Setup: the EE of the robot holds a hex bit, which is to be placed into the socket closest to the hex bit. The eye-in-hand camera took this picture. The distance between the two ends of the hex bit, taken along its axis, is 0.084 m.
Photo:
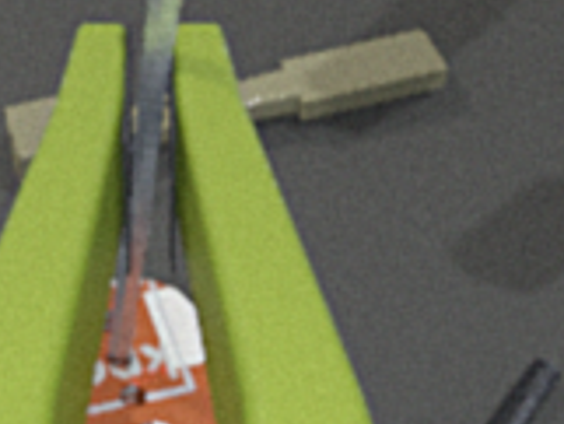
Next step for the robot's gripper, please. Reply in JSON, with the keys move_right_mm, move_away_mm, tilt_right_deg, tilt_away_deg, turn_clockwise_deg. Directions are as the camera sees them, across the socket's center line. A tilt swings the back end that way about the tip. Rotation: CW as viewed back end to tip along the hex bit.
{"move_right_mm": 0.2, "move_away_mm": -0.3, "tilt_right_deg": 0, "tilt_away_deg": 0, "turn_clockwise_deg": 0}

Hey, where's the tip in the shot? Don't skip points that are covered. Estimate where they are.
(120, 348)

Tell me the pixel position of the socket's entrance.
(120, 357)

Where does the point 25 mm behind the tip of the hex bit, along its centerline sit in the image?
(132, 256)

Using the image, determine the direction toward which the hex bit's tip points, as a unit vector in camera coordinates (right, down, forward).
[-0.11, 0.77, 0.63]

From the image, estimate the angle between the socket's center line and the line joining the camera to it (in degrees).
36

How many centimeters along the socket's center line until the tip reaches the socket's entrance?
0.2 cm

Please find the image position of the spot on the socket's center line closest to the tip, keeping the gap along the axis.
(121, 350)

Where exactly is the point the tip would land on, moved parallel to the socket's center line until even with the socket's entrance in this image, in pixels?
(119, 356)

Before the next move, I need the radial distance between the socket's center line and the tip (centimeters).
0.0
